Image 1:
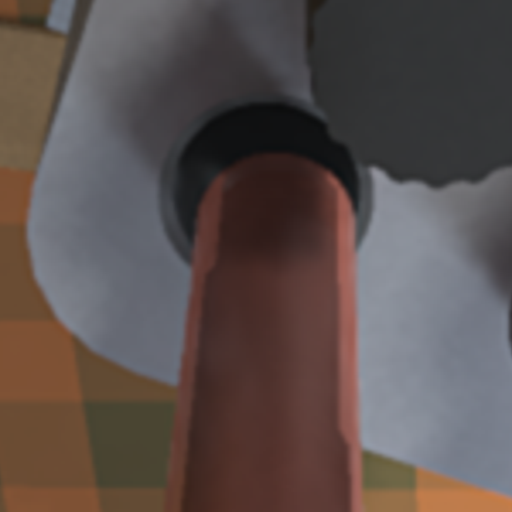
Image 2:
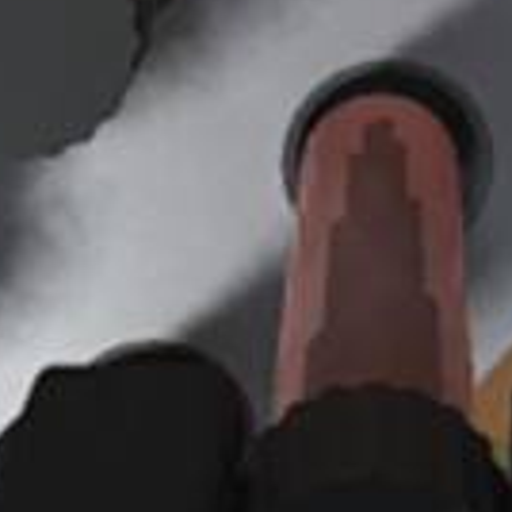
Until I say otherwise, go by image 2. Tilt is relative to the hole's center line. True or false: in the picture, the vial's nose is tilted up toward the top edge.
True
